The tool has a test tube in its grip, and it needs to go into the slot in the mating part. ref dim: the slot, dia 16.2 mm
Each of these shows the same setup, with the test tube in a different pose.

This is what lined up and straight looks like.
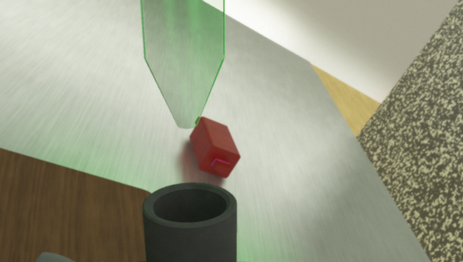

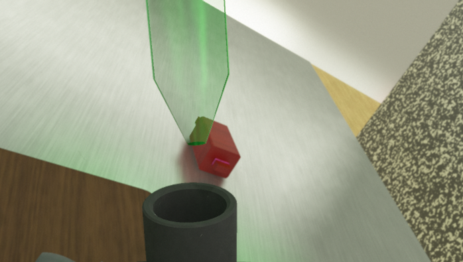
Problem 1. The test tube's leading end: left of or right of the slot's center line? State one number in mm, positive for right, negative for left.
1.8

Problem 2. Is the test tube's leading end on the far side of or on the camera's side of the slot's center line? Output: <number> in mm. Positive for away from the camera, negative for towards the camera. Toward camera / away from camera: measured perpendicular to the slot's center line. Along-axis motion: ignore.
1.6

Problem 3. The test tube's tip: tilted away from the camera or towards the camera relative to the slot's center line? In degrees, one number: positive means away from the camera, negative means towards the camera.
-10

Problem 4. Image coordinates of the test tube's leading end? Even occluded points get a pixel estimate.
(196, 143)

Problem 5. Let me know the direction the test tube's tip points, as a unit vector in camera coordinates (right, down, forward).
[0.06, 0.97, 0.23]
